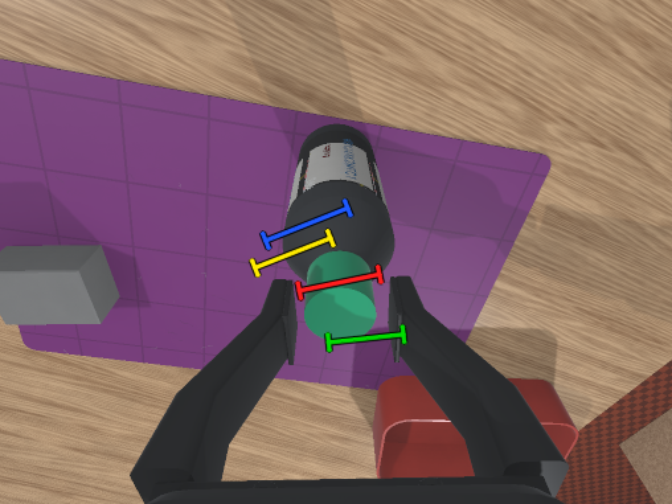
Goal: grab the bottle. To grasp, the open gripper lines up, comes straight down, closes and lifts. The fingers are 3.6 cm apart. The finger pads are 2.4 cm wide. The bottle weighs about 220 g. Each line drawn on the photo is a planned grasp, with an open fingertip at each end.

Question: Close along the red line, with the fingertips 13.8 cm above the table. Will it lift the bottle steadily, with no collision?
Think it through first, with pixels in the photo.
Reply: Open fingertips: (299, 290) and (379, 274)
Way in: clear.
The fingers overlap it by 2.2 cm from their tips.
Width at the pads: 2.7 cm
Once gripped, the pads press on it head-on.
Weight: about 220 g
Center of mass: (337, 203), 0.1 cm horizontally from the middle of where it's gripped
The pads can hold that.
Answer: Yes
